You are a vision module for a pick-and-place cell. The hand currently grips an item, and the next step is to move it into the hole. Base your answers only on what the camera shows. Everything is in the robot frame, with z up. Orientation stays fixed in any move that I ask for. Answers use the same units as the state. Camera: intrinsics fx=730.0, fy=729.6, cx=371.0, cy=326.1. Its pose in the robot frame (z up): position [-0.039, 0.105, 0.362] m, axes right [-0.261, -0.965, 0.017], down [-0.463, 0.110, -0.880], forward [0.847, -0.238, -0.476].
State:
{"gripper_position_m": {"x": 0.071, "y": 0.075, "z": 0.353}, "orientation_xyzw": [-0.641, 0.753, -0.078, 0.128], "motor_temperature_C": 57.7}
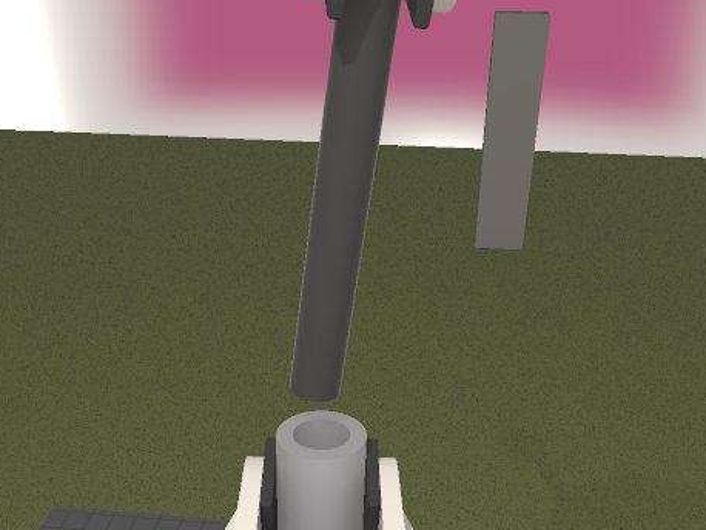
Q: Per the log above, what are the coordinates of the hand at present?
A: {"x": 0.071, "y": 0.075, "z": 0.353}
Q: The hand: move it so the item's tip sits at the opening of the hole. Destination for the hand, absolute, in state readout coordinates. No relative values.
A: {"x": 0.068, "y": 0.075, "z": 0.345}
